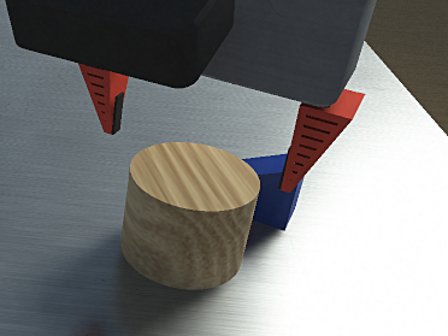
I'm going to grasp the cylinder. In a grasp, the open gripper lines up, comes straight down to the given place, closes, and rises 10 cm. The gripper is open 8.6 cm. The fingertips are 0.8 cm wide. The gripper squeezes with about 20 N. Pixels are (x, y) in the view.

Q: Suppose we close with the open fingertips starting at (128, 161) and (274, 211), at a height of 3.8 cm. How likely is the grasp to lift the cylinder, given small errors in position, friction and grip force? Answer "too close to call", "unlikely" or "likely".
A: likely
